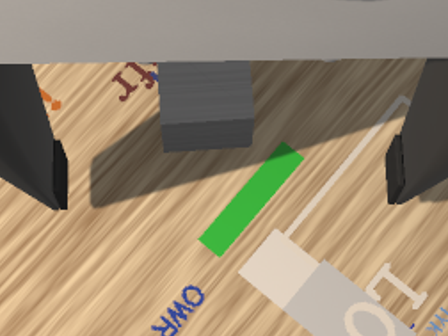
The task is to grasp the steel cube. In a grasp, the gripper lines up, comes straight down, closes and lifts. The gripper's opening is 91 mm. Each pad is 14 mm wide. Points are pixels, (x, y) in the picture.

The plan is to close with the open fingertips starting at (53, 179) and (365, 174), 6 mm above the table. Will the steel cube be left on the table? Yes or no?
Yes
